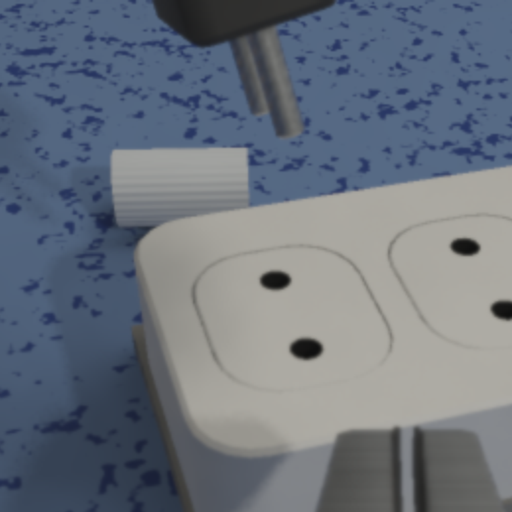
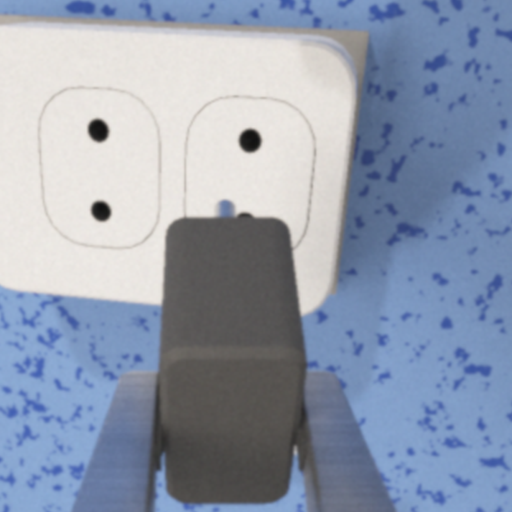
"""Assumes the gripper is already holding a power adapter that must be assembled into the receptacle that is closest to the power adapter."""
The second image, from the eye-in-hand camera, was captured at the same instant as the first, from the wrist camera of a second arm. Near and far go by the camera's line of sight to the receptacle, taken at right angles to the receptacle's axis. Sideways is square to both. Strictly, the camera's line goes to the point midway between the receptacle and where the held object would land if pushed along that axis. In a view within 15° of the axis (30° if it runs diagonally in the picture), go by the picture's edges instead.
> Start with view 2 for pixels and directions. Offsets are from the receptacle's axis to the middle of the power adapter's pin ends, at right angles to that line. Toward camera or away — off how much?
5.3 mm away from the camera.
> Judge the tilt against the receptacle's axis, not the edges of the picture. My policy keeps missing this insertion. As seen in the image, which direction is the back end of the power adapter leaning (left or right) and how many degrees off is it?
Right, 18 degrees
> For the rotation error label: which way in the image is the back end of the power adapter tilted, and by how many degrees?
Right, 18°
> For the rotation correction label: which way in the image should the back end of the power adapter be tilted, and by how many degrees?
Left, 18°
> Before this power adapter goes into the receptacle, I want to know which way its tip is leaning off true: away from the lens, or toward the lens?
Toward the lens
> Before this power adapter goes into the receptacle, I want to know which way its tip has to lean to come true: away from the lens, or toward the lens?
Away from the lens
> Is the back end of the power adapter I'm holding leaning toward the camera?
No.
